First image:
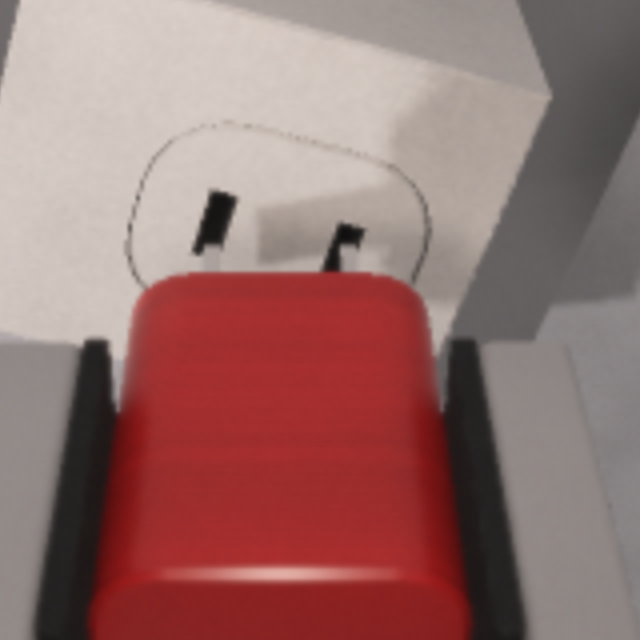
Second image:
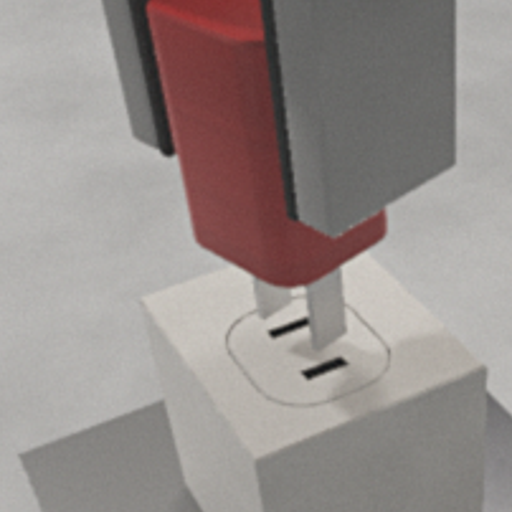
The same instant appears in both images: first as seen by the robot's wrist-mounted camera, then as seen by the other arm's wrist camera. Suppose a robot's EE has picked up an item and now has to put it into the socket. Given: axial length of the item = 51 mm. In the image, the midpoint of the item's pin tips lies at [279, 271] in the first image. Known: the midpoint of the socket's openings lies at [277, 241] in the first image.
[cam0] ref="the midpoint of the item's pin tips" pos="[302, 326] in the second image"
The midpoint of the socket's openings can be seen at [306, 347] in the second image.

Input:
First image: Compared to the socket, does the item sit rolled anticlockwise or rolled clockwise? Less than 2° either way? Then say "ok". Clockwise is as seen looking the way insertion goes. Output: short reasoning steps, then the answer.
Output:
Across its tip, its midline runs from [204, 271] to [355, 271]
Matched to the socket, that would run from [207, 253] to [351, 289]
So it's rolled about 17° anticlockwise
Final answer: Anticlockwise

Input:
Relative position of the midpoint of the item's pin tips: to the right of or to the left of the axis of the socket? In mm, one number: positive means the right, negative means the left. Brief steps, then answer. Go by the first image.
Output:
Tip at [279, 271], socket at [277, 241]
Gap along the axis ≈ 4.5 mm
Pushed straight in, it lands at [279, 245]
Its miss has a component of 2.0 px to the right
Scale that way ≈ 10.34 px/mm
Offset = 2.0 / 10.34 = 0.2 mm
Final answer: 0.2

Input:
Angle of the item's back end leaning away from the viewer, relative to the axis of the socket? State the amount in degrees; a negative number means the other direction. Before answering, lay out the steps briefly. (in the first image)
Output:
If it were straight, the item would be seen about 33° from end-on
It's seen about 33° from end-on
Its back end leans 33 - 33 = 0°
Final answer: 0

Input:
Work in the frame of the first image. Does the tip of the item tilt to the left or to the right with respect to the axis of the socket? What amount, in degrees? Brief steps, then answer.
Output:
Tip at [279, 271]
30 mm back along its center line: [279, 482]
If it were straight, that would be at [279, 482]
The difference has a component of 0.0 px to the right
At about 12.88 px/mm, that's 0.0 / 12.88 = 0.0 mm
Its back end leans asin(0.0 / 30) = 0° that way
Final answer: 0°
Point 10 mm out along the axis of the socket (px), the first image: [277, 299]
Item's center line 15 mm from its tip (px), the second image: [292, 246]
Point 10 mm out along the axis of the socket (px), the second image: [300, 296]
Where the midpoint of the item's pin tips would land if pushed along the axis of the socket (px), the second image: [305, 349]
